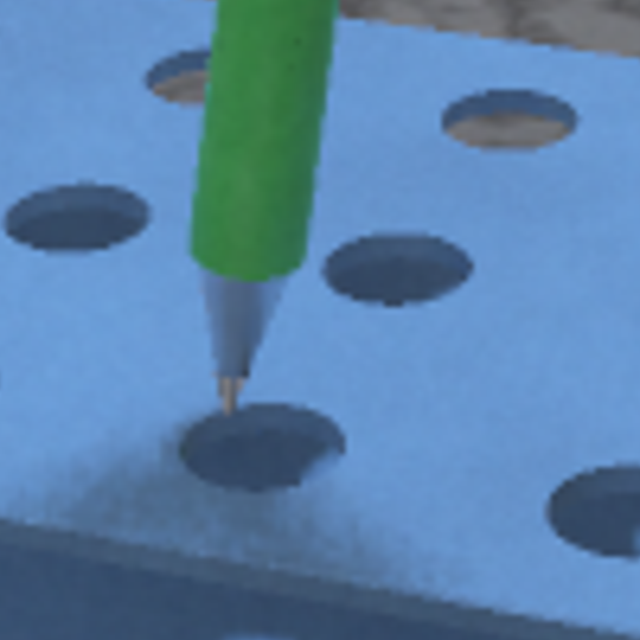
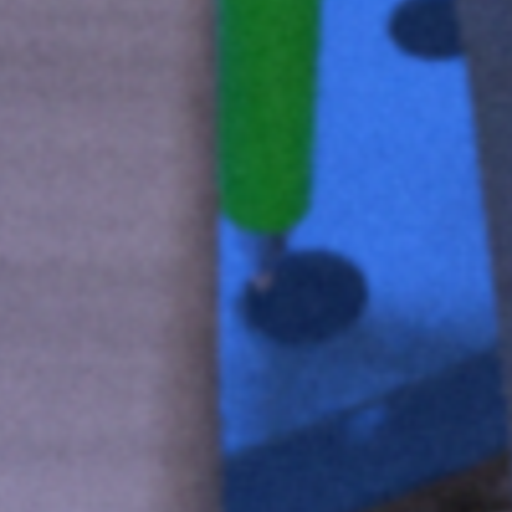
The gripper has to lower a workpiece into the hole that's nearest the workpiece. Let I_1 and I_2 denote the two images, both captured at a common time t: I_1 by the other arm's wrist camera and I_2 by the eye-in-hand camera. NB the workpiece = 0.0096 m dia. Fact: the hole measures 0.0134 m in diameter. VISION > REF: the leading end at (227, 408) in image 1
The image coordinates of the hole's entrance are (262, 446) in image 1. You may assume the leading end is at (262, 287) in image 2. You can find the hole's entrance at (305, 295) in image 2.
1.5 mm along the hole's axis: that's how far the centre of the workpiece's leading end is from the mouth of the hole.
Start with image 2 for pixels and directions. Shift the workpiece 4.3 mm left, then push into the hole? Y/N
No. That move goes the wrong way. Swing the workpiece's tail end 8° left, pivoting on its leading end. Move the workpiece 4.3 mm right. Then guide it straight in.
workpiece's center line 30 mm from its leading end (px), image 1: (268, 80)
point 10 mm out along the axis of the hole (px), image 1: (261, 333)
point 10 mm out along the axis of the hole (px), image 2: (295, 240)
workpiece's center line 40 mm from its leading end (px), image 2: (270, 23)
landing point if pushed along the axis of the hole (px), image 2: (263, 295)
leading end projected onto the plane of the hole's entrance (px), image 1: (227, 425)
